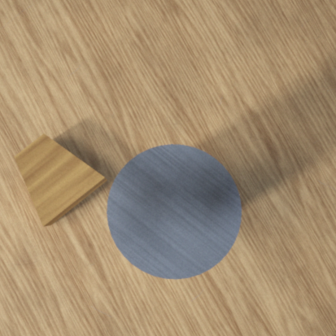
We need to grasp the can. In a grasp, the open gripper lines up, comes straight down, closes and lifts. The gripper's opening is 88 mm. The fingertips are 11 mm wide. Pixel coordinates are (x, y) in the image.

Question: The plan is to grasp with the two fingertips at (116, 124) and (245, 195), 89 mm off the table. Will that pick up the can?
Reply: No
